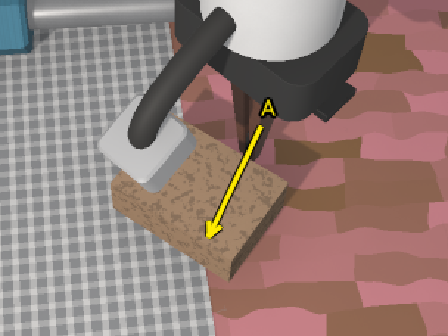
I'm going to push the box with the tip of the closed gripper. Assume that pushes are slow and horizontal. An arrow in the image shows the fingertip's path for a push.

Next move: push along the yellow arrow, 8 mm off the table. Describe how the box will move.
It slides, and turns clockwise by about 40° (seen from above).
